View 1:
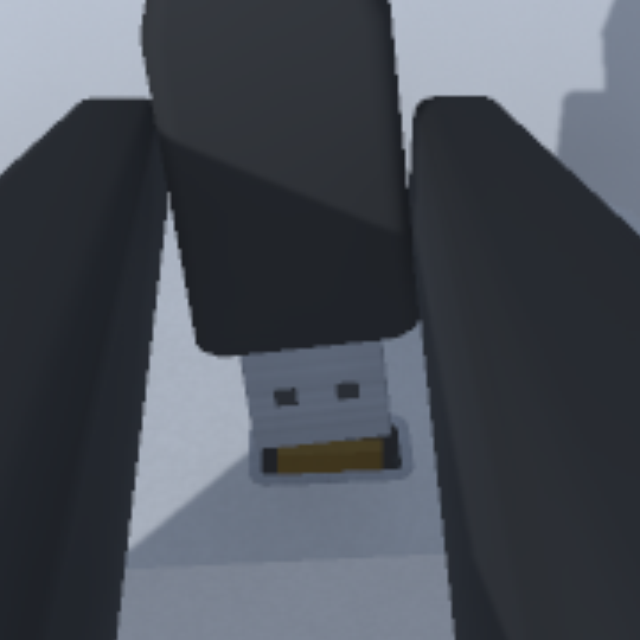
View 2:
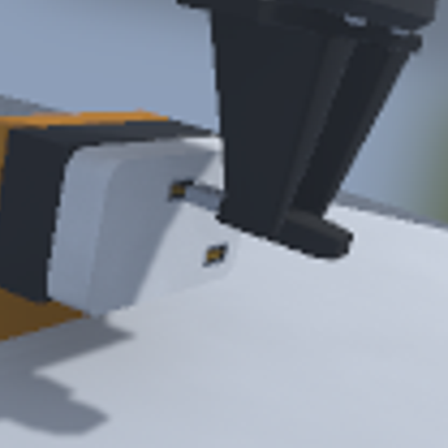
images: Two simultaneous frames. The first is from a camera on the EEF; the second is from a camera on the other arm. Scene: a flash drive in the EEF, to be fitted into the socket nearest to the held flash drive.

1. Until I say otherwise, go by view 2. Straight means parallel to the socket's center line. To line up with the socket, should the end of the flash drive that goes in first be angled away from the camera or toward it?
away

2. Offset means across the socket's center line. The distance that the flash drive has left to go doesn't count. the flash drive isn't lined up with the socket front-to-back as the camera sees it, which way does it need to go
forward, toward the camera

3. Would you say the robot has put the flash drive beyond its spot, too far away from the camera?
Yes
